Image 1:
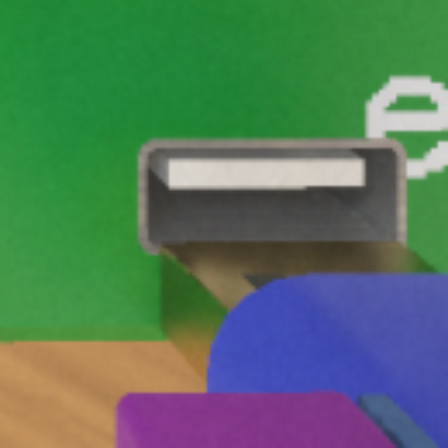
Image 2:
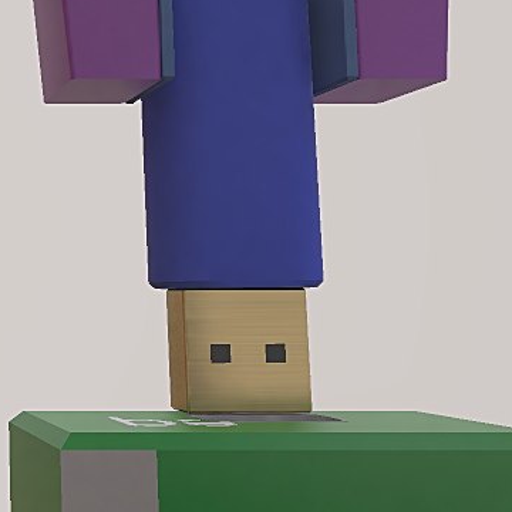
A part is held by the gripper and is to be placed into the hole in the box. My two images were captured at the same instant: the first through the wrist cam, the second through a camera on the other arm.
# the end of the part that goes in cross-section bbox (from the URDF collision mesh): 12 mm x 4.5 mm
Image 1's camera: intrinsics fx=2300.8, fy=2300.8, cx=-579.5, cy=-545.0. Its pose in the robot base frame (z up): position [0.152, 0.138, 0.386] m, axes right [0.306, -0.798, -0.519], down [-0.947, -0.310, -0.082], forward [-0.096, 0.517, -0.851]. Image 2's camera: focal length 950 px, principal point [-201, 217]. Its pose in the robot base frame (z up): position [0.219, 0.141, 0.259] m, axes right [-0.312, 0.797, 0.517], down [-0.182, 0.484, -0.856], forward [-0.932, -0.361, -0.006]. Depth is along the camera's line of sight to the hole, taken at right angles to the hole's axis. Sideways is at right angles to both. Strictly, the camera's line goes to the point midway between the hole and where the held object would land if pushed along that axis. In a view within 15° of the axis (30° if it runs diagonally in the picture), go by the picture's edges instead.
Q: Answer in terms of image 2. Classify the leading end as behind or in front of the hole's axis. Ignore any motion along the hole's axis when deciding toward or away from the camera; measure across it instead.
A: behind
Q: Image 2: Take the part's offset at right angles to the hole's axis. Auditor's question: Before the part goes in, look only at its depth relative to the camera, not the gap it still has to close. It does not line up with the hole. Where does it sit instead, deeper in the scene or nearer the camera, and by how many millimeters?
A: Deeper in the scene, 3.8 mm
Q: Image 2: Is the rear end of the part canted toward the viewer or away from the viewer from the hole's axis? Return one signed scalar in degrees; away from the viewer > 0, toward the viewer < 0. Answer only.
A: 0
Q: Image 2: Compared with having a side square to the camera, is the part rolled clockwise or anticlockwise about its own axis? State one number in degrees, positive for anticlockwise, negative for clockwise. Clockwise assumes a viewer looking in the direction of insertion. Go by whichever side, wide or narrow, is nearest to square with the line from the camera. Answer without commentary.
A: 25
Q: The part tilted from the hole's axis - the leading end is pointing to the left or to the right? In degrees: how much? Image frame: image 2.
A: 0°
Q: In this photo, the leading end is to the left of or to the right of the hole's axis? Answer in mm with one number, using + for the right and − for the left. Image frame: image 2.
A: -2.1
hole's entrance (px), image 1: [272, 196]
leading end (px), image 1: [280, 285]
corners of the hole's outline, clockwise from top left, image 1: [146, 148], [397, 147], [397, 245], [147, 246]
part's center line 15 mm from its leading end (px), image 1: [412, 413]
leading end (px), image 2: [240, 411]
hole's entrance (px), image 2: [264, 418]
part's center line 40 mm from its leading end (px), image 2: [221, 12]
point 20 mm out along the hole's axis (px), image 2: [255, 204]
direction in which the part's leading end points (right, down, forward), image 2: [0.01, 1.00, -0.09]
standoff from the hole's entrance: 0.2 mm
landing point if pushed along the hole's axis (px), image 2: [240, 413]
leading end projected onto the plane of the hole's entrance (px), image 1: [278, 284]
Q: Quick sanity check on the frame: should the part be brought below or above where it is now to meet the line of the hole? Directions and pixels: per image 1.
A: Above
